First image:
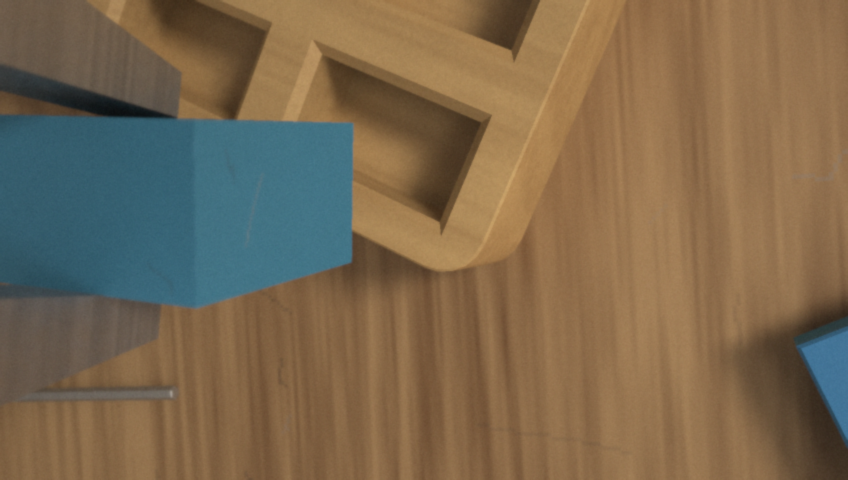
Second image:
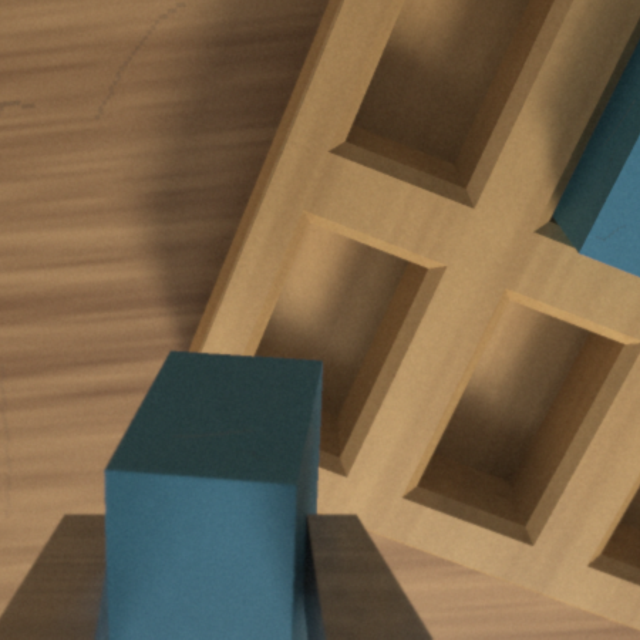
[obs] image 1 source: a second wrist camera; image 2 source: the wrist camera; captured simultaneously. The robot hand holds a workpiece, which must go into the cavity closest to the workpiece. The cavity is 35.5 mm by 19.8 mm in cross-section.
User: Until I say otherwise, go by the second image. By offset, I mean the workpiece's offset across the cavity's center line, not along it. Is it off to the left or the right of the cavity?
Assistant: left
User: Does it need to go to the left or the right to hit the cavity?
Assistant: right
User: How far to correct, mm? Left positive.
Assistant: -11.0 mm
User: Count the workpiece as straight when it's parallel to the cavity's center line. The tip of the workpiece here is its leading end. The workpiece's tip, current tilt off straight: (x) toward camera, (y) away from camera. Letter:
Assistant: y
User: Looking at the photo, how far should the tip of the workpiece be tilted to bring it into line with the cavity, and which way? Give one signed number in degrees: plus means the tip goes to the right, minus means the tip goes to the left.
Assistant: -5°
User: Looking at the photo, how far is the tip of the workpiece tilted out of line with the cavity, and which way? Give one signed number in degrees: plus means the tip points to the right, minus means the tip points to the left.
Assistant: 5°
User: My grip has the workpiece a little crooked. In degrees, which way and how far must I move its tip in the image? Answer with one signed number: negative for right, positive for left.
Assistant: 5°
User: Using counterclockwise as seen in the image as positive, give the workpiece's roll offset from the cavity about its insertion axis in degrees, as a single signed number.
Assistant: 20
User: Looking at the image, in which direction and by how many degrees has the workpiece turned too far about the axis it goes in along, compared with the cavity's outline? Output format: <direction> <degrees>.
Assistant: counterclockwise 20
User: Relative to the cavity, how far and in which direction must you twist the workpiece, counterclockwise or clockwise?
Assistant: Twist it 20° clockwise.
